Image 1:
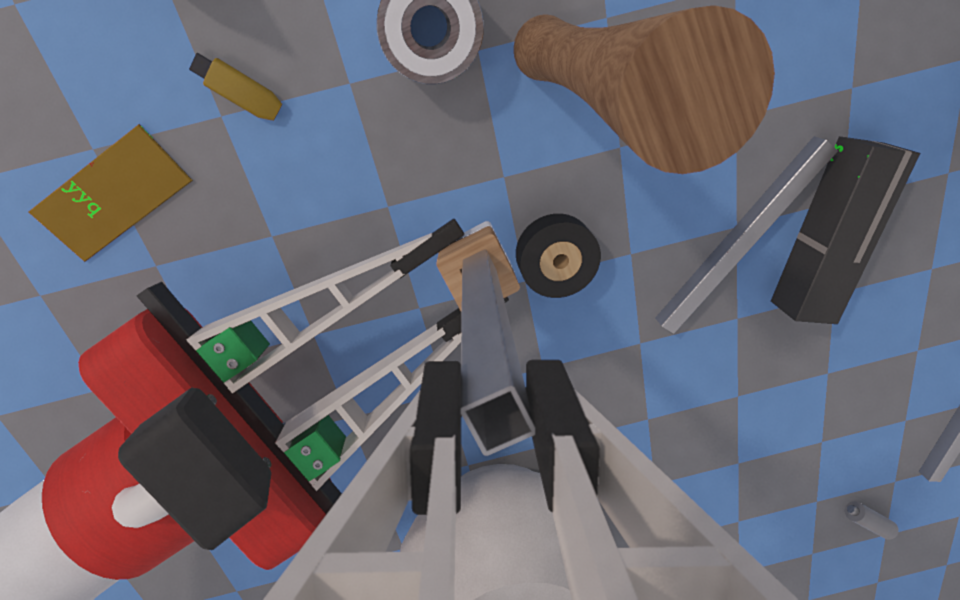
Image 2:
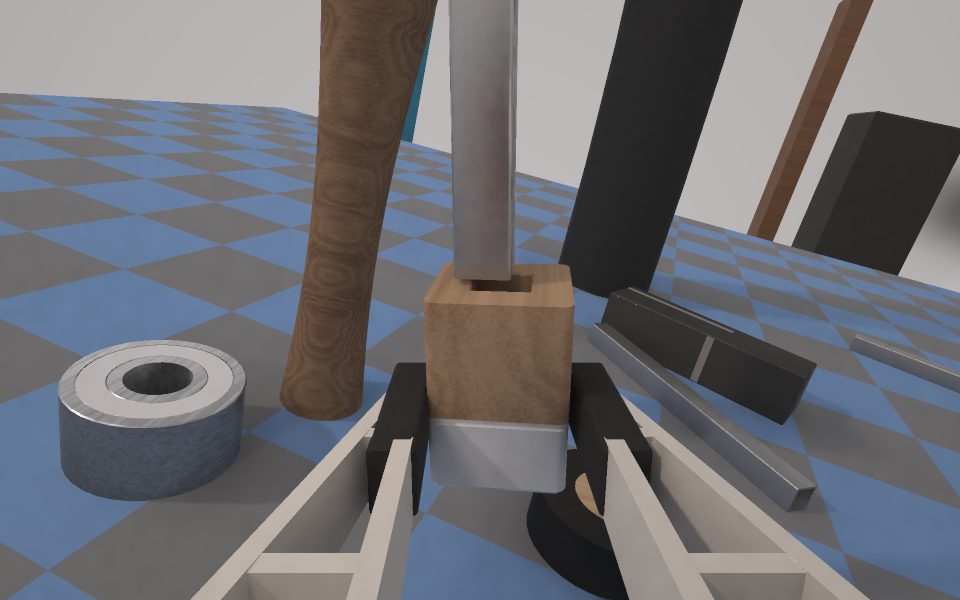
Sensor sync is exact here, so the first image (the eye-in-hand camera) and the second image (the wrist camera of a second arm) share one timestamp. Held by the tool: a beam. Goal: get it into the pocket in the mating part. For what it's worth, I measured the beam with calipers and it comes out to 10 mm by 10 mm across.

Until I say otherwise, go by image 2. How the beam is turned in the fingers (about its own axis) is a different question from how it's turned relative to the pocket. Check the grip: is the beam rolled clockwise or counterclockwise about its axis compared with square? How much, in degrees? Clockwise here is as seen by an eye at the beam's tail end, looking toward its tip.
25.5 deg counterclockwise
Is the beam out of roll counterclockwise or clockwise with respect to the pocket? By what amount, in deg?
0.9 deg clockwise
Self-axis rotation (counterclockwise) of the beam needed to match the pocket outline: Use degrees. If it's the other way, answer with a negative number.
0.9
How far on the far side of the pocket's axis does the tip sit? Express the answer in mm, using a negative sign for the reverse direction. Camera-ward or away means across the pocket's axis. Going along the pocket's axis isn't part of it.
2.5
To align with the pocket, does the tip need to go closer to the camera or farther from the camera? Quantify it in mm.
2.5 mm closer
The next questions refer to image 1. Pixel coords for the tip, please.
(479, 266)
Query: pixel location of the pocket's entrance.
(478, 275)
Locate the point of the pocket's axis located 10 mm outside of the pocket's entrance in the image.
(478, 282)
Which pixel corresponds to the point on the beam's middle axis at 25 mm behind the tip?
(481, 282)
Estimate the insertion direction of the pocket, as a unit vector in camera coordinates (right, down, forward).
[-0.01, -0.26, 0.96]
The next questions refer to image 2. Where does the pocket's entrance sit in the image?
(502, 281)
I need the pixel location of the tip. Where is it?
(485, 271)
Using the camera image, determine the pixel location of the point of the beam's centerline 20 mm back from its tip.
(484, 158)
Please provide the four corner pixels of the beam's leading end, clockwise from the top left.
(461, 263), (514, 264), (510, 280), (453, 278)
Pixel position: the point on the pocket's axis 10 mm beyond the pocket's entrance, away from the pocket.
(503, 226)
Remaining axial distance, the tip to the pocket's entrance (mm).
1.2 mm
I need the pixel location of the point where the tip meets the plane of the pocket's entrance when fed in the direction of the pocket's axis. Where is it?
(485, 277)
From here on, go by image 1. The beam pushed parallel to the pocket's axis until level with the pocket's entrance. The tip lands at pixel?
(479, 265)
